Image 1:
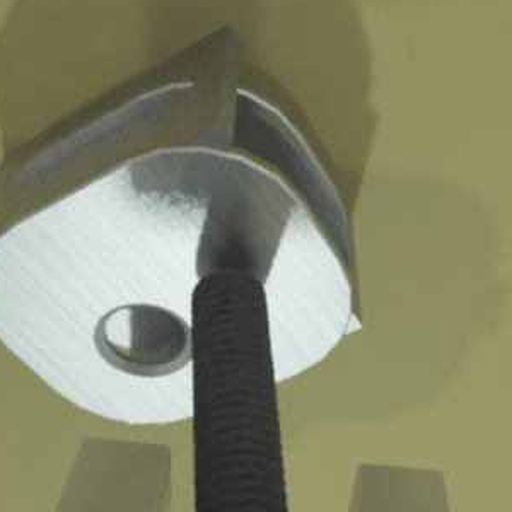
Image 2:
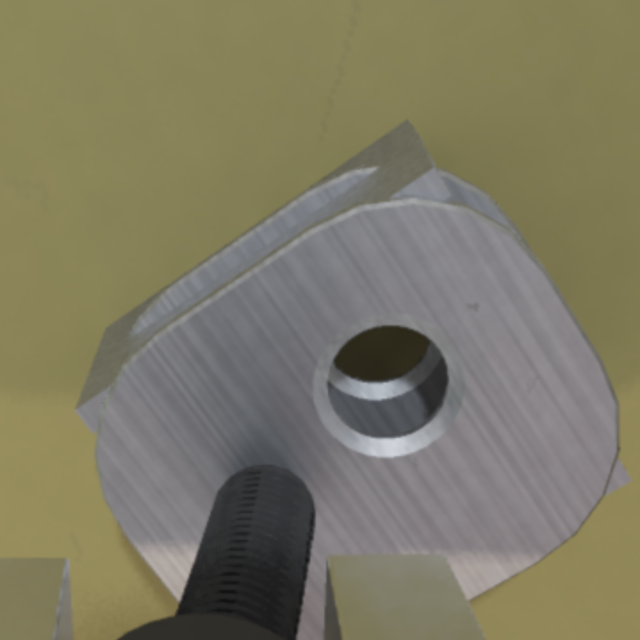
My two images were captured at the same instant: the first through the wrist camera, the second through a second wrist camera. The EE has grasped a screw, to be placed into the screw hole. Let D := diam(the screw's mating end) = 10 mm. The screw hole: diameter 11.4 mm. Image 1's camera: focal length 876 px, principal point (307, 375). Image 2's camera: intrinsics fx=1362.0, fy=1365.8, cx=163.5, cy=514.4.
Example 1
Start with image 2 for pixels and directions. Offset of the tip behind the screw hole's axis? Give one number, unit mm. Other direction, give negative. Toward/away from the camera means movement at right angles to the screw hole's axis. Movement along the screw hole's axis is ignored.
10
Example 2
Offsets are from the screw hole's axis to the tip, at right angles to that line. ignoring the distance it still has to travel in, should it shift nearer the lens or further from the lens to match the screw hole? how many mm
nearer the lens, 10 mm
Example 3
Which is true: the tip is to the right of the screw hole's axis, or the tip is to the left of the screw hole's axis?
left
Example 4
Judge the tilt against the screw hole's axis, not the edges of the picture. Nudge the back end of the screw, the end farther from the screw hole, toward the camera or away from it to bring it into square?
Away from it
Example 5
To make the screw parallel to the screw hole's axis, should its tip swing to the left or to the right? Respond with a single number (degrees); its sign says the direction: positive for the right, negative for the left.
-5
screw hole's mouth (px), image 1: (145, 341)
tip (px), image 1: (228, 296)
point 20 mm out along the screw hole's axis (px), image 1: (126, 452)
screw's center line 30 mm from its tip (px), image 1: (240, 489)
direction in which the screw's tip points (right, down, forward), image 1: [-0.10, -0.74, 0.66]
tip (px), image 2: (265, 510)
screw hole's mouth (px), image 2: (388, 386)
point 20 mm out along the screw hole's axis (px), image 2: (406, 471)
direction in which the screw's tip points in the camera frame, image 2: [0.16, -0.38, 0.91]
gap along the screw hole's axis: 3 mm
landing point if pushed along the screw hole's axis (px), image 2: (265, 498)
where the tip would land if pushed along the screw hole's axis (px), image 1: (229, 281)
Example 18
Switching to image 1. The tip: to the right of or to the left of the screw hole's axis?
right
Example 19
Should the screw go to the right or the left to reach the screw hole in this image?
The left
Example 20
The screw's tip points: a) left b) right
a
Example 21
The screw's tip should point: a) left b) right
b
